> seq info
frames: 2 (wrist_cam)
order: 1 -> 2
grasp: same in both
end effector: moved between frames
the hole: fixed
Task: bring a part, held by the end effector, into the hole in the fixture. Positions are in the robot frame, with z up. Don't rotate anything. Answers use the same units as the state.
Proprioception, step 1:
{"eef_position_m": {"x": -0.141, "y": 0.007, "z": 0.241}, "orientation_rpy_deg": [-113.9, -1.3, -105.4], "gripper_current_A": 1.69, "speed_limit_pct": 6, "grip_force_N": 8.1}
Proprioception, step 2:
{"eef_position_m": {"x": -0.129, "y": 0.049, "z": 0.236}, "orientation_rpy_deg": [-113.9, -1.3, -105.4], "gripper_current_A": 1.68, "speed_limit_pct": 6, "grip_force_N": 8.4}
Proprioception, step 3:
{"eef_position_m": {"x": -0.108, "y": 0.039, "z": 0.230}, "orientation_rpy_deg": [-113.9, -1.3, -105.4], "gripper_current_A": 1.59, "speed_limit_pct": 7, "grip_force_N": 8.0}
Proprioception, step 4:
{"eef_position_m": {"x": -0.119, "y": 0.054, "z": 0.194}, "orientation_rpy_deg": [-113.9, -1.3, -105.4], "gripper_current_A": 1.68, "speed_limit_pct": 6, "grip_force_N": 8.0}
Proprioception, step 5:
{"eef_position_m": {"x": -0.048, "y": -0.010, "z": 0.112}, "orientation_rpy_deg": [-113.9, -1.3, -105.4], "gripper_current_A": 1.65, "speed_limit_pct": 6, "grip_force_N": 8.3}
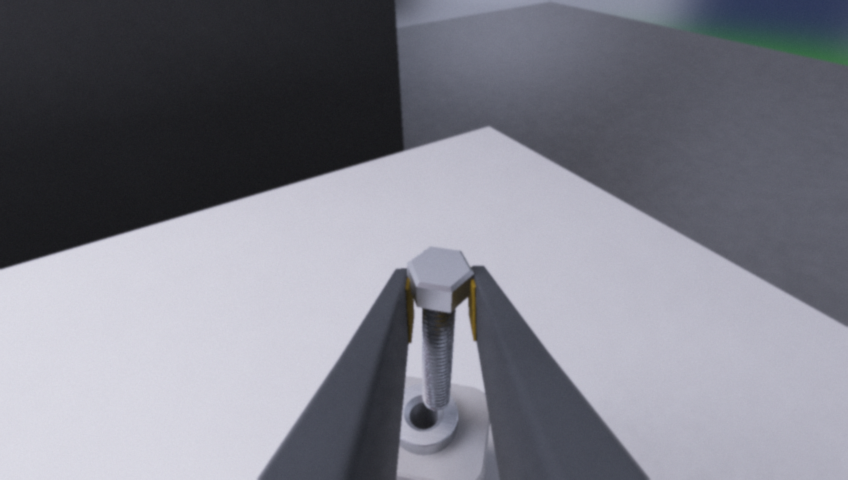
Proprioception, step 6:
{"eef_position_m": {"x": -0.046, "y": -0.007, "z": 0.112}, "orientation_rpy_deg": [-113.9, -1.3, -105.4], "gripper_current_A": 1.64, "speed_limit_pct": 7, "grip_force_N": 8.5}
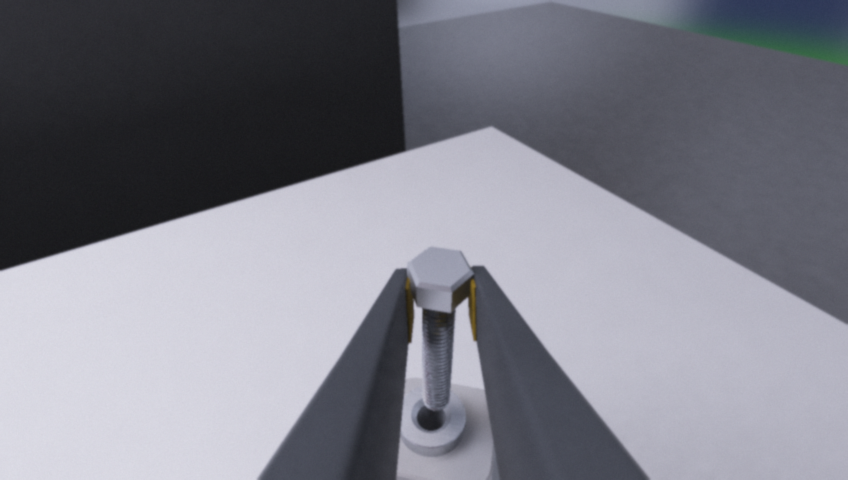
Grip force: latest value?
8.5 N
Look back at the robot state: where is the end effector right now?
{"x": -0.046, "y": -0.007, "z": 0.112}
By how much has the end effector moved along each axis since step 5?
{"x": 0.002, "y": 0.003, "z": 0.000}
